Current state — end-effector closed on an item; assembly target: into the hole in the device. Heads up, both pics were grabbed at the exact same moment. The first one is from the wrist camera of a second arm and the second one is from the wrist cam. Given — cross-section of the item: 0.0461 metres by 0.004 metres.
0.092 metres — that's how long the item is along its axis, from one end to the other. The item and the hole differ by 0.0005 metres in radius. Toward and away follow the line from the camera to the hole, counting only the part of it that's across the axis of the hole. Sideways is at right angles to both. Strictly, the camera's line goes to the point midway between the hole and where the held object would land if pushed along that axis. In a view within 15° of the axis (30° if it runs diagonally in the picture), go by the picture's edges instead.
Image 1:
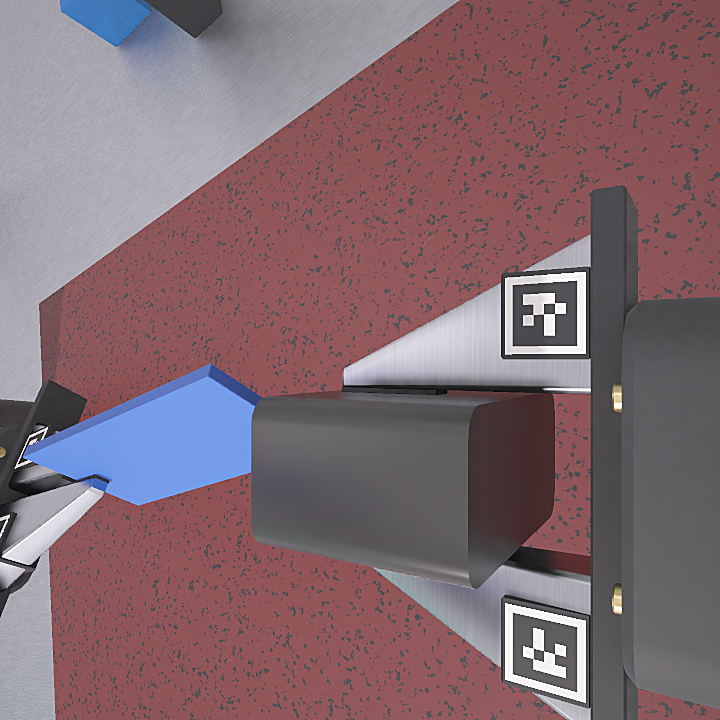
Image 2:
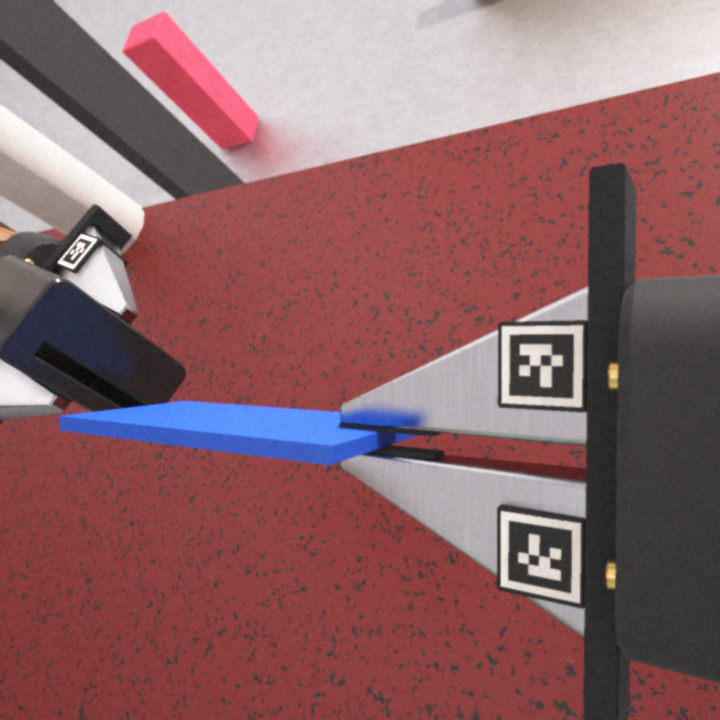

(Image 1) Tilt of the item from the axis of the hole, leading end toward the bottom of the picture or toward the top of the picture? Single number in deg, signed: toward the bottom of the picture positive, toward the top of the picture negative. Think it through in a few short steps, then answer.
Leading end at (272, 410)
50 mm back along its center line: (159, 451)
If it were straight, that would be at (151, 403)
The difference has a component of 47.3 px toward the bottom of the picture
At about 3.14 px/mm, that's 47.3 / 3.14 = 15.1 mm
Its tail end leans asin(15.1 / 50) = 18° that way, so its leading end points toward the top of the picture
Answer: -18

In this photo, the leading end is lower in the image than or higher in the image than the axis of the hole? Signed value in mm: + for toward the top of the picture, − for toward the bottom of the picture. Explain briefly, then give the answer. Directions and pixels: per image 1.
Leading end at (272, 410), hole at (339, 423)
Gap along the axis ≈ 22.8 mm
Pushed straight in, it lands at (341, 414)
Its miss has a component of 9.5 px toward the top of the picture
Scale that way ≈ 3.92 px/mm
Offset = 9.5 / 3.92 = 2.4 mm
Answer: 2.4

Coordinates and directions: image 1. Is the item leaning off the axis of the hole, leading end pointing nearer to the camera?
Yes

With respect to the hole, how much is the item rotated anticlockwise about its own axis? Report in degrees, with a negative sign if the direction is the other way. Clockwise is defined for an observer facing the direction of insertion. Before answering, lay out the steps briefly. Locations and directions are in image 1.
Across its leading end, its midline runs from (271, 416) to (273, 404)
Matched to the hole, that would run from (274, 417) to (270, 403)
So it's rolled about 32° anticlockwise
Answer: 32
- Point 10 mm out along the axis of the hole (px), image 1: (307, 421)
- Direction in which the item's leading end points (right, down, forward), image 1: [0.80, -0.31, -0.51]
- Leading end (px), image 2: (128, 414)
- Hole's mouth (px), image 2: (99, 385)
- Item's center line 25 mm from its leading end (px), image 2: (183, 419)
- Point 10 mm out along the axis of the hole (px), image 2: (112, 394)
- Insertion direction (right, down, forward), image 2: [-0.72, -0.27, 0.64]
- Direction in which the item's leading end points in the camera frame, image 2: [-0.86, -0.02, 0.51]
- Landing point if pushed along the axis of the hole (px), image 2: (97, 392)
